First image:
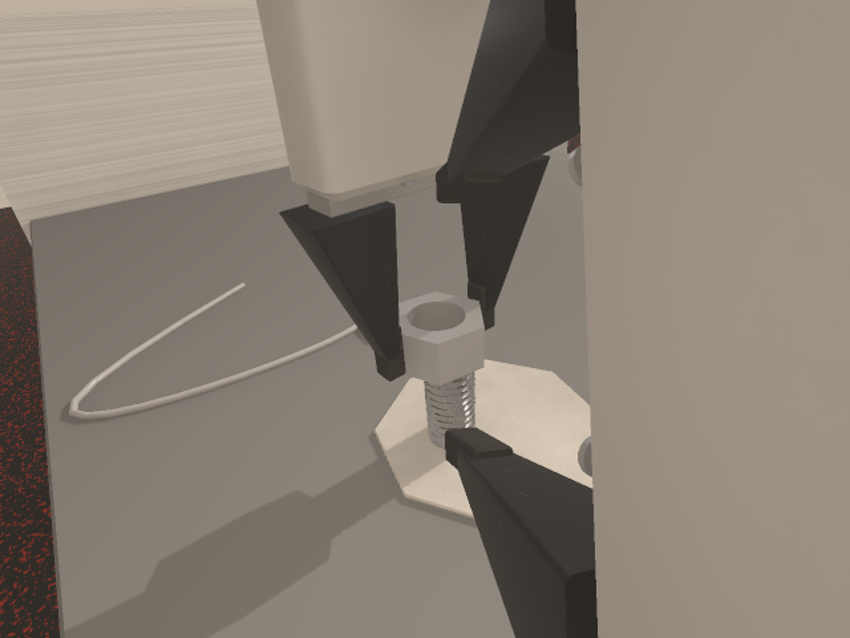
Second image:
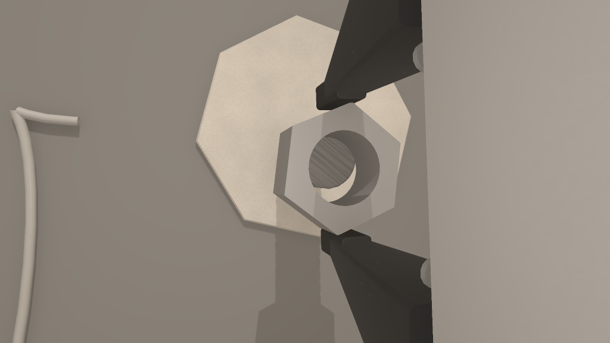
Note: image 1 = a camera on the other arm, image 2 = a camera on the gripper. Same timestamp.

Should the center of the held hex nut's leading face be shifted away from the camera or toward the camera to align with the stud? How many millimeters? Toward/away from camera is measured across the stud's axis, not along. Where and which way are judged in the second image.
2 mm away
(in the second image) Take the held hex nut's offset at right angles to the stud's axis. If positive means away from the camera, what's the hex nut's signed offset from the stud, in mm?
-2 mm
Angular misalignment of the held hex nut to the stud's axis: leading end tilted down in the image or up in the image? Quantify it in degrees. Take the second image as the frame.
1° down
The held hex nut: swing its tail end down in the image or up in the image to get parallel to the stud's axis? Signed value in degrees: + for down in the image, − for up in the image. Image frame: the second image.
1
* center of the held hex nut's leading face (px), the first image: [438, 355]
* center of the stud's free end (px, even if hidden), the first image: [448, 356]
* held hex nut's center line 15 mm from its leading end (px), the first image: [436, 326]
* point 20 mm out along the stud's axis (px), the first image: [446, 318]
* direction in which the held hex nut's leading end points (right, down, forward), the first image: [0.06, 0.86, 0.50]
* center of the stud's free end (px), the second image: [328, 158]
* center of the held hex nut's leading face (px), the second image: [325, 169]
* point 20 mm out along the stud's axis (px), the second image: [347, 155]
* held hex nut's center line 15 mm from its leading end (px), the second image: [339, 168]
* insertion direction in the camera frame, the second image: [-0.26, 0.02, 0.97]
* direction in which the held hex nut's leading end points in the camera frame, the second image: [-0.26, 0.03, 0.97]
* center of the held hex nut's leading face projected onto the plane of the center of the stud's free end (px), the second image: [324, 169]
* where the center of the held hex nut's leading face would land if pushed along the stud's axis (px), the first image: [438, 358]
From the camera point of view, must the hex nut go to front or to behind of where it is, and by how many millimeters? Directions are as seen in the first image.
To behind, 1 mm
